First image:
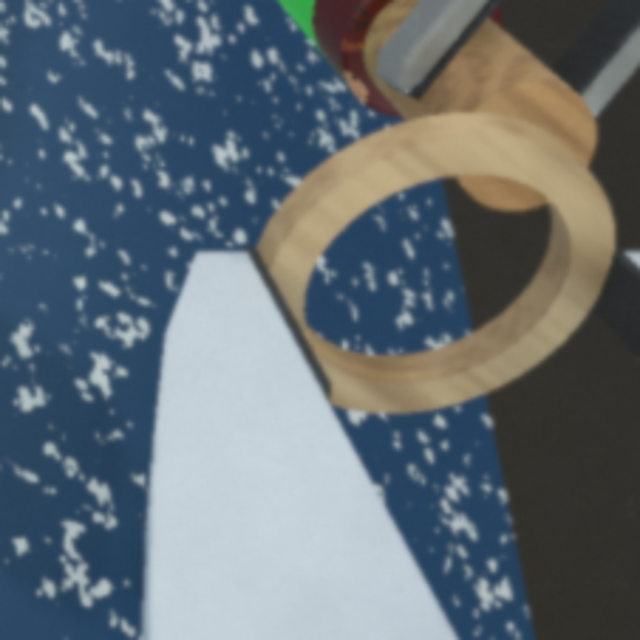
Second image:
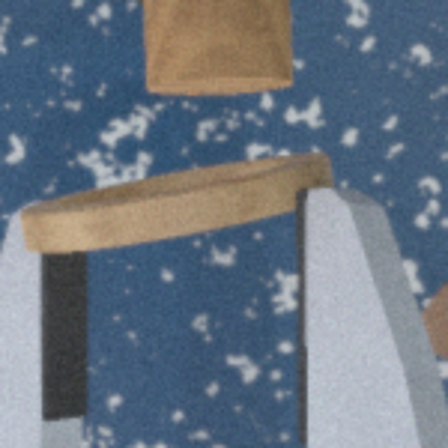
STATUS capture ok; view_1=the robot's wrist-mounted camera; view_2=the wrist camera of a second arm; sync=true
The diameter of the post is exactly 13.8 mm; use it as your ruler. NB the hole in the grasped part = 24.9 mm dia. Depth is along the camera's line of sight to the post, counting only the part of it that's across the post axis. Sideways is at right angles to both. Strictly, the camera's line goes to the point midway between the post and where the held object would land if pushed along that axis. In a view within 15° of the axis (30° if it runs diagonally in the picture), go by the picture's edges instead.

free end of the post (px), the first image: [525, 147]
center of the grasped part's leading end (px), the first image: [421, 257]
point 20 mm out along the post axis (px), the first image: [622, 244]
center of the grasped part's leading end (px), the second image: [173, 181]
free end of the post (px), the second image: [220, 86]
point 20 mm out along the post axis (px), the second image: [228, 297]
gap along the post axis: 8 mm
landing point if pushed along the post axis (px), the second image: [170, 102]
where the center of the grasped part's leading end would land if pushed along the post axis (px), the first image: [391, 217]

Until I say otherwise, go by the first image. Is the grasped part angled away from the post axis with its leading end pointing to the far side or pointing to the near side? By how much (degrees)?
9.1 degrees to the near side
